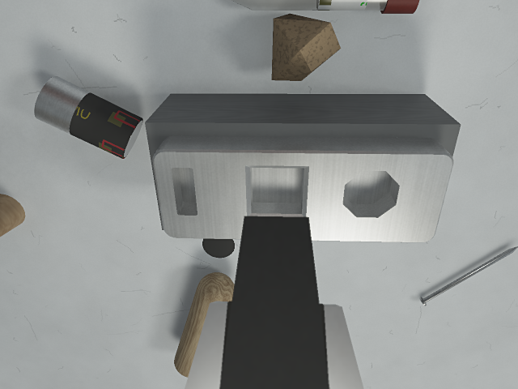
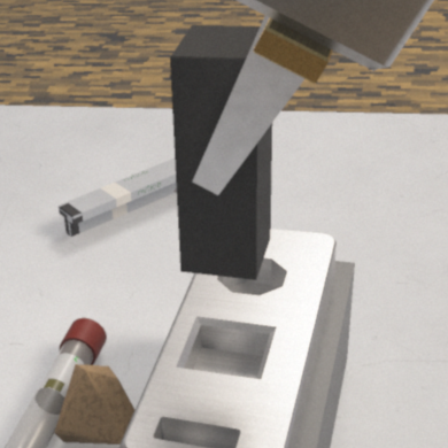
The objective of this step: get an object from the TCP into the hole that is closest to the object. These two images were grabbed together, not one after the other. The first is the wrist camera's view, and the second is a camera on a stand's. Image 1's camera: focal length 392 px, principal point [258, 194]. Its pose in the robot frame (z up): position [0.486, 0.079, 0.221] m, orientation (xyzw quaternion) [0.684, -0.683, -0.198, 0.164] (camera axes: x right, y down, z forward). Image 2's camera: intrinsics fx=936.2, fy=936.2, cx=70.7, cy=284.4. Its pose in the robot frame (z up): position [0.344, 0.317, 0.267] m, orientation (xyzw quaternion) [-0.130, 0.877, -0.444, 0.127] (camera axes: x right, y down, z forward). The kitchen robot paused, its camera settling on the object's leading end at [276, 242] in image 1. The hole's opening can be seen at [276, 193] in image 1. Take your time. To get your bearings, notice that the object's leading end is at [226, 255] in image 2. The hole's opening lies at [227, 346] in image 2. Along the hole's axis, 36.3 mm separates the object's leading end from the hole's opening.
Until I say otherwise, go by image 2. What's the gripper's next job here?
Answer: It's lined up and straight, so slide it straight in.
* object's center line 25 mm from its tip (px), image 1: [275, 289]
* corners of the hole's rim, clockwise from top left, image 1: [249, 169], [304, 170], [302, 216], [251, 215]
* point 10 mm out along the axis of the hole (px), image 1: [276, 205]
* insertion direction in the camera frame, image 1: [0.05, -0.49, 0.87]
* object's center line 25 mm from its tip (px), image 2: [225, 185]
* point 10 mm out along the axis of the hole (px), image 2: [226, 322]
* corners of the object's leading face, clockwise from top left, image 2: [198, 232], [270, 239], [256, 281], [180, 272]
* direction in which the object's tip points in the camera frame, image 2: [0.11, 0.81, 0.57]
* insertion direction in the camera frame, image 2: [0.11, 0.81, 0.57]
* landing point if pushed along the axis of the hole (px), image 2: [227, 346]
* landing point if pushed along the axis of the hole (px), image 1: [276, 193]

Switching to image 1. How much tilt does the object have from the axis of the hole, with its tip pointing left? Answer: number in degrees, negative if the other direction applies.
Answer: 0
